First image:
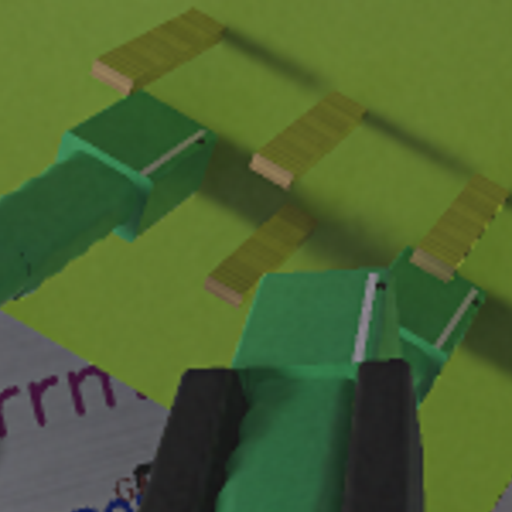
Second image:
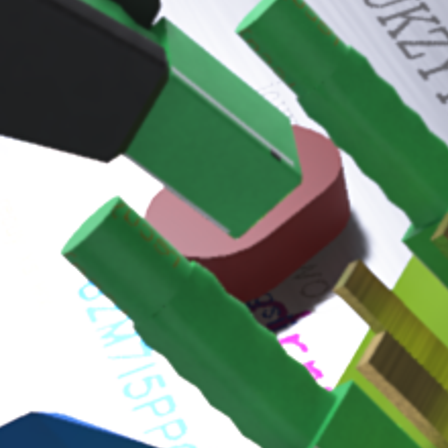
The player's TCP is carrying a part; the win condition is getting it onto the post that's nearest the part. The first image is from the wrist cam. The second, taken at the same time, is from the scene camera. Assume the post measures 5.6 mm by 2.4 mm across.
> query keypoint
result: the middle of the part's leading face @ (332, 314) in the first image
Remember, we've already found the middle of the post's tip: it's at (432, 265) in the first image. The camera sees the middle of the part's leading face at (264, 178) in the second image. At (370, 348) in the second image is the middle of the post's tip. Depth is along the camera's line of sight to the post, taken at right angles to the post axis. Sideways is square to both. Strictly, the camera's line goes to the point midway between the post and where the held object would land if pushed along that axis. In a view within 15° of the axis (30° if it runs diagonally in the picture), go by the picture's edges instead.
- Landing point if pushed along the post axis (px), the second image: (398, 314)
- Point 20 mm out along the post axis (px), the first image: (376, 338)
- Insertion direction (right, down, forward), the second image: [0.64, 0.69, 0.34]
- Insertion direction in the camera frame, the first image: [0.31, -0.49, 0.82]
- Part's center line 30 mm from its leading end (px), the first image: (295, 475)
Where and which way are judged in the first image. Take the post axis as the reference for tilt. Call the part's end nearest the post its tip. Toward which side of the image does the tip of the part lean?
Left
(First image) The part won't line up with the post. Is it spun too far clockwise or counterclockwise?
It's spun 29° too far counterclockwise.
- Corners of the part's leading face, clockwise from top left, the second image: (225, 175), (291, 115), (305, 181), (235, 243)
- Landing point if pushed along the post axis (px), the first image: (403, 231)
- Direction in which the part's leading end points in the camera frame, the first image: [0.03, -0.52, 0.85]
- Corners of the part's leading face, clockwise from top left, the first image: (260, 272), (392, 265), (402, 355), (275, 361)
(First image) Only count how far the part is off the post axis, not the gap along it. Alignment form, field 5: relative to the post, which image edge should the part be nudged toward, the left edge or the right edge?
Right edge
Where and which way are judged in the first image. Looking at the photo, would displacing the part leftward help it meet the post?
No
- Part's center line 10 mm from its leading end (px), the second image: (200, 129)
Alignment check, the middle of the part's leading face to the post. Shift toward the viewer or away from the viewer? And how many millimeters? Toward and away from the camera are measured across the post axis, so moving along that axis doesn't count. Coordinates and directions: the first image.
Away, 1 mm
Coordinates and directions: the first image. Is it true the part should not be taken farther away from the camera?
No
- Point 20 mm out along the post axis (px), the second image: (254, 232)
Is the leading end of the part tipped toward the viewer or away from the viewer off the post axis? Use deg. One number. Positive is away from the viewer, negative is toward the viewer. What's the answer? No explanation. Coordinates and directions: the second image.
14
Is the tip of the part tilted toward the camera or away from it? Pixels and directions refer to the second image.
away
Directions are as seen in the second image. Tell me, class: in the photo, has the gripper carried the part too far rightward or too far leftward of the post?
It has carried it too far rightward.
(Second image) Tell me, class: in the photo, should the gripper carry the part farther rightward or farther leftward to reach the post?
It should carry it farther leftward.
